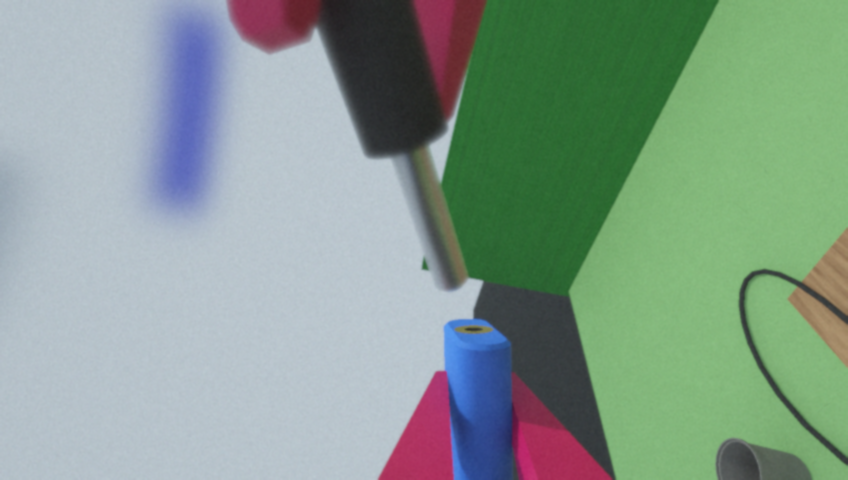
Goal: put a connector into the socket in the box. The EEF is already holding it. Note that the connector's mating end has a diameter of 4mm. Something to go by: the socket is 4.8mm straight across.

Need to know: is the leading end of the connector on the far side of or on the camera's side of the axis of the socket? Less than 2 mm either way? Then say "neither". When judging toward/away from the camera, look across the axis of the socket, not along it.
camera's side
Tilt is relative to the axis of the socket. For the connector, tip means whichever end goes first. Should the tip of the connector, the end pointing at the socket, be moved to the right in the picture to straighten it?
No
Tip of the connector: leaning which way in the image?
Right
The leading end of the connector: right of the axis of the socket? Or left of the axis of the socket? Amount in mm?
left, 3.2 mm
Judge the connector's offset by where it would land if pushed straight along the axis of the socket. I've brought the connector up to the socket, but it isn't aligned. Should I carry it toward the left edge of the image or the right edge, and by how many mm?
The right edge, 3.2 mm
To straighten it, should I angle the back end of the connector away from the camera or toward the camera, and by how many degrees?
Away from the camera, 29.2 degrees
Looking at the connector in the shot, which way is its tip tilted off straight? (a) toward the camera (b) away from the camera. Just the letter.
b
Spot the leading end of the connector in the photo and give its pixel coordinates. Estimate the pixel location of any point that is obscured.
[452, 284]
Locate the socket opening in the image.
[473, 329]
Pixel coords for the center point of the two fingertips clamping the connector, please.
[363, 91]
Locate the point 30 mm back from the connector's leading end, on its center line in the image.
[363, 8]
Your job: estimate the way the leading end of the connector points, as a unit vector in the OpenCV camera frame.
[0.28, 0.83, 0.48]
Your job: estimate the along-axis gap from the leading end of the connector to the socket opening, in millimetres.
20.1 mm
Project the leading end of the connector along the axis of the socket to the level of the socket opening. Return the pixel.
[455, 454]
